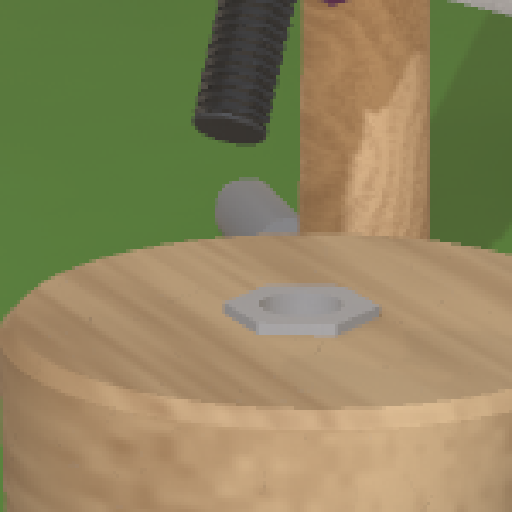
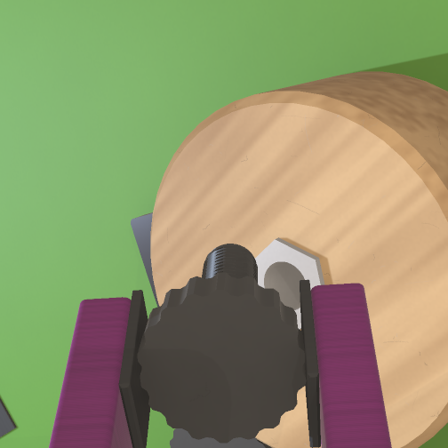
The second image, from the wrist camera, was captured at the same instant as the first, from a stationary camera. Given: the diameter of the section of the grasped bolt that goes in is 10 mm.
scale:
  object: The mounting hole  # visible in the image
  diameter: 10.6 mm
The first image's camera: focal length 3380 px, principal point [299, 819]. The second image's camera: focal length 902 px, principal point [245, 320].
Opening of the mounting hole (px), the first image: [301, 304]
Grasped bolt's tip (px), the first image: [228, 131]
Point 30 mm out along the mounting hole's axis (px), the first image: [302, 69]
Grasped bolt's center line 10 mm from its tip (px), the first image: [244, 56]
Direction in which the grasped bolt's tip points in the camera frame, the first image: [-0.20, 0.97, -0.13]
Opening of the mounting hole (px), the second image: [285, 286]
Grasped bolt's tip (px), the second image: [230, 268]
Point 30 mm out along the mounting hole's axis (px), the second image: [194, 334]
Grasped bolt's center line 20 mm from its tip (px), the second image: [227, 310]
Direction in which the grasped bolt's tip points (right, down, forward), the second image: [0.02, -0.40, 0.92]
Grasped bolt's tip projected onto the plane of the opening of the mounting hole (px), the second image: [293, 239]
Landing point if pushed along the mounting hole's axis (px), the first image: [229, 292]

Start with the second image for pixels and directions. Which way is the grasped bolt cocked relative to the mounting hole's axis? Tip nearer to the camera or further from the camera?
Further

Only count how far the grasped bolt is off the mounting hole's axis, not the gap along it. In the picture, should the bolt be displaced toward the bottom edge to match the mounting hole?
Yes

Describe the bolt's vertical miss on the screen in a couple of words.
Too far up

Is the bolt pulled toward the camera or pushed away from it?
pulled

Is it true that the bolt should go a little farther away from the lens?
Yes

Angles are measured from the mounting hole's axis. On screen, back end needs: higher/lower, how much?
Higher, 18.5°

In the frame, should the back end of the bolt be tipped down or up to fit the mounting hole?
up

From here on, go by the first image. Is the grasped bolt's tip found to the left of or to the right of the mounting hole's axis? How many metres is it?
0.009 m left
